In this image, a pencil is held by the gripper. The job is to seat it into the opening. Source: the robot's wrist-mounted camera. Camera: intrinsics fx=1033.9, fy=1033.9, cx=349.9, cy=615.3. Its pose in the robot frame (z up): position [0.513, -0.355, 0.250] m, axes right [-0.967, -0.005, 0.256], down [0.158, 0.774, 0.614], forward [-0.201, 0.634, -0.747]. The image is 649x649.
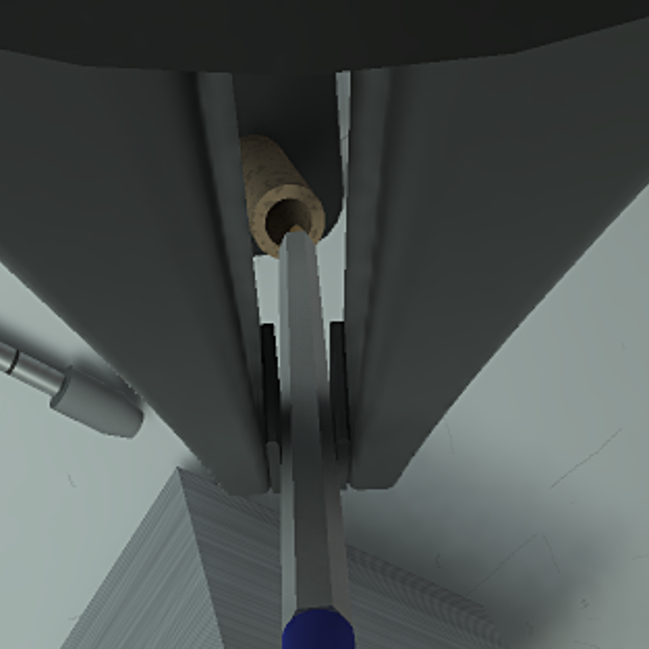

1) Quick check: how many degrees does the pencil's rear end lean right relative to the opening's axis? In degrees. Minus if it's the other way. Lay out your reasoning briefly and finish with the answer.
Leading end at (296, 225)
50 mm back along its center line: (301, 316)
If it were straight, that would be at (361, 325)
The difference has a component of 59.2 px left
At about 5.95 px/mm, that's 59.2 / 5.95 = 9.9 mm
Its rear end leans asin(9.9 / 50) = 11° that way, so its leading end points right
Answer: -11

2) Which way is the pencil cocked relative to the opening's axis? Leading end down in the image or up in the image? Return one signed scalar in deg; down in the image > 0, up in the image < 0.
+2

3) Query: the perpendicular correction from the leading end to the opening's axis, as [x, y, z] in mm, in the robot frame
[0.9, 0.4, 0.0]

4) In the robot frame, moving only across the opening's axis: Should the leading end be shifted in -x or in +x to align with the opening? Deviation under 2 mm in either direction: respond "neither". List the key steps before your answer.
Move right ≈ -0.9 mm, along [-1.00, 0.00, 0.00]
Move down in the image ≈ 0.4 mm, along [0.00, 1.00, 0.00]
x: -0.9 × -1.0 + 0.4 × 0.0 = 0.9 mm
Answer: neither

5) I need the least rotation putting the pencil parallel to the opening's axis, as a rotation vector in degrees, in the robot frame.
[-2, -11, 0]

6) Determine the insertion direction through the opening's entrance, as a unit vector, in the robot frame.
[0.00, 0.00, -1.00]

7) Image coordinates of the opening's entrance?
(288, 223)

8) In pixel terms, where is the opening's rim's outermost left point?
(264, 225)

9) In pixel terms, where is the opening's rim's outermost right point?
(312, 221)

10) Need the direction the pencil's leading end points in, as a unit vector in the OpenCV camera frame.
[-0.06, -0.60, 0.80]

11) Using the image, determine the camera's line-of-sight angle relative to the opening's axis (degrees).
22°

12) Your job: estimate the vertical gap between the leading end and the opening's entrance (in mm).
3.0 mm

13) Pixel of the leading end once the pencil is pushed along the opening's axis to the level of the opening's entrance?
(292, 220)
